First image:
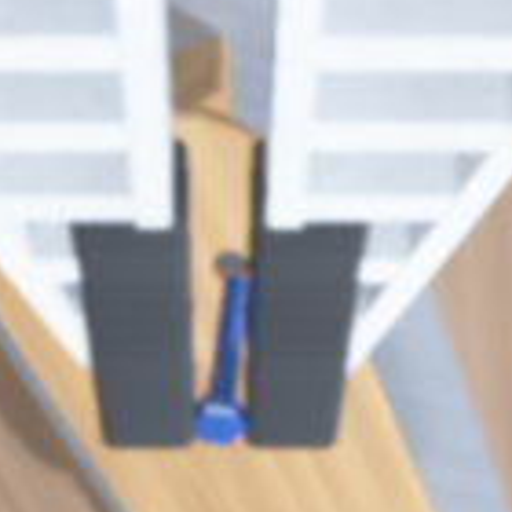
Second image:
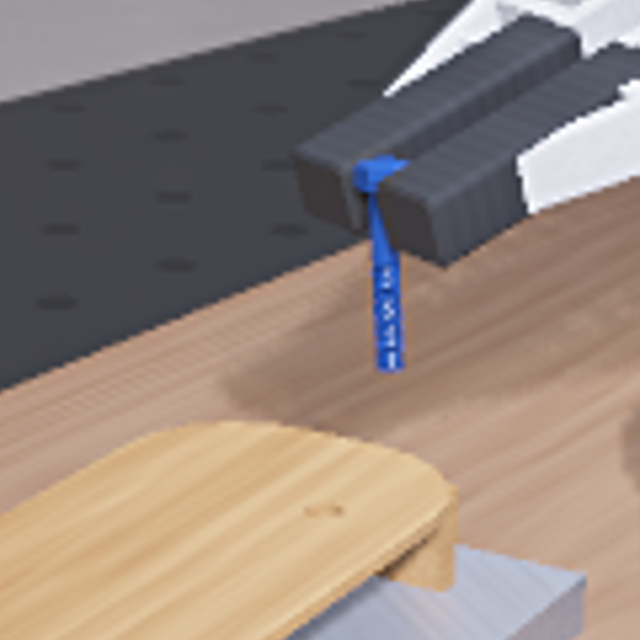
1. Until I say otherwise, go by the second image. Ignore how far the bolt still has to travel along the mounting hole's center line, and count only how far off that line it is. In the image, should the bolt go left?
Yes
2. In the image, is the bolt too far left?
No
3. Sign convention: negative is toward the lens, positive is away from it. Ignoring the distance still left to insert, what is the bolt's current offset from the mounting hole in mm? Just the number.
5
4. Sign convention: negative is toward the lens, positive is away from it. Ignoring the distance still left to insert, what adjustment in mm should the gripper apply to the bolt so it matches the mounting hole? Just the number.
-5
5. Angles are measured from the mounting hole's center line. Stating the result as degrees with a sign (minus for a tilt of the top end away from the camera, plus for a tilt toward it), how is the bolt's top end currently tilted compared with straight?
-4°
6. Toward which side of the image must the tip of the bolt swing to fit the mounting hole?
Left
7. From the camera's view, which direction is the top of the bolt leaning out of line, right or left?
Left
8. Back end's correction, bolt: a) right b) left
a
